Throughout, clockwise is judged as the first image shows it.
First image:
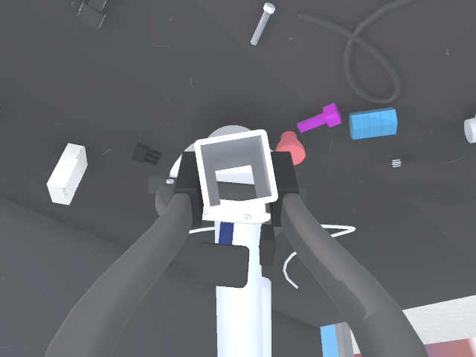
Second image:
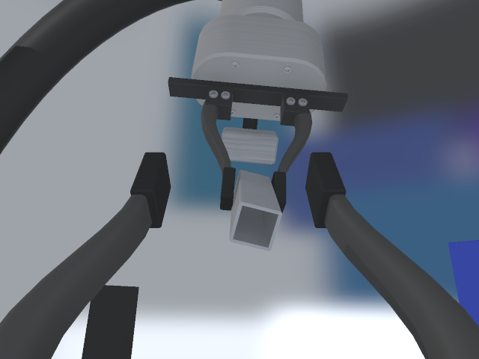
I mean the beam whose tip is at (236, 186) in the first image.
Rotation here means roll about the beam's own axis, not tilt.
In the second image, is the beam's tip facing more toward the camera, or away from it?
toward

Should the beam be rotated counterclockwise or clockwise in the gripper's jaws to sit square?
clockwise

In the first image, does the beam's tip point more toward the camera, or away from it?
away

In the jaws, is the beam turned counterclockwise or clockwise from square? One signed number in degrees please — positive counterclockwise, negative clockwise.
9.7
